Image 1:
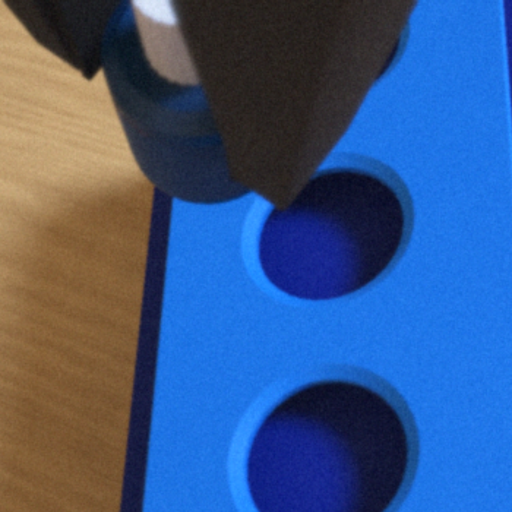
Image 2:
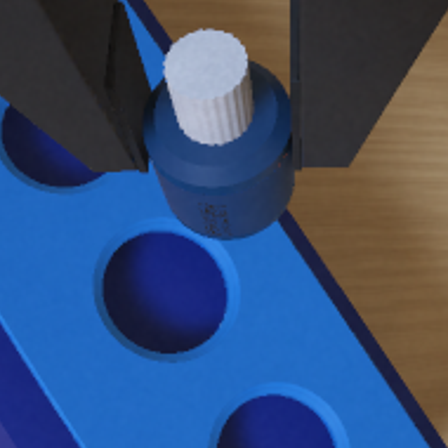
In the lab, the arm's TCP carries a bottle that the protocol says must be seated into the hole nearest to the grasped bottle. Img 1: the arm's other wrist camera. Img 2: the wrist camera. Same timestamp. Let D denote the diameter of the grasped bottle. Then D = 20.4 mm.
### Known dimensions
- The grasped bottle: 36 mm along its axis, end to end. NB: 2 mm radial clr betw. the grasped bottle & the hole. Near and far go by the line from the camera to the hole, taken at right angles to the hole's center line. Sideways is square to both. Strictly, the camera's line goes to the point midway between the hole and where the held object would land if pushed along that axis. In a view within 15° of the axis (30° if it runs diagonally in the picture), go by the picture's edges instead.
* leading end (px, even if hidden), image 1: (209, 137)
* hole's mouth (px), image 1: (325, 227)
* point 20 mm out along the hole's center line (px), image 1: (285, 154)
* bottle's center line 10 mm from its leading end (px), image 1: (202, 101)
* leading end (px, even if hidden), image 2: (230, 184)
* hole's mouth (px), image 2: (168, 288)
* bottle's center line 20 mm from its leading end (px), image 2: (217, 124)
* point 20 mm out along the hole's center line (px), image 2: (194, 252)
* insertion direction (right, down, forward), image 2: [-0.38, 0.23, 0.89]
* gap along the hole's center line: 32 mm
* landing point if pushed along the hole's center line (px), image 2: (181, 252)
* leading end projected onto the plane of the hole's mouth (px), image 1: (286, 258)
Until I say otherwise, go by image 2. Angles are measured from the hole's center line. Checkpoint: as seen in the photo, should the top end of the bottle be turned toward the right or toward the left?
right
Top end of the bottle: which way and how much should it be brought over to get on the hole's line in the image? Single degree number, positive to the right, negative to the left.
22°
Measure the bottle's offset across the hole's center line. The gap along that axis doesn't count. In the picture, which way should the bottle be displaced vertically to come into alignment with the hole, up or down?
Down
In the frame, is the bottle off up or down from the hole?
up
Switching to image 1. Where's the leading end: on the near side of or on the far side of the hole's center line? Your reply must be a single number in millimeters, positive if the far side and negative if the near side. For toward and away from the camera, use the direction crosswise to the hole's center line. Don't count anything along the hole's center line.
-1
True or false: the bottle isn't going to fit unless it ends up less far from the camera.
False
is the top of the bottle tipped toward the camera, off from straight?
yes
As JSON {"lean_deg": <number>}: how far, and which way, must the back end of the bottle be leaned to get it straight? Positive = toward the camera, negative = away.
{"lean_deg": -19}
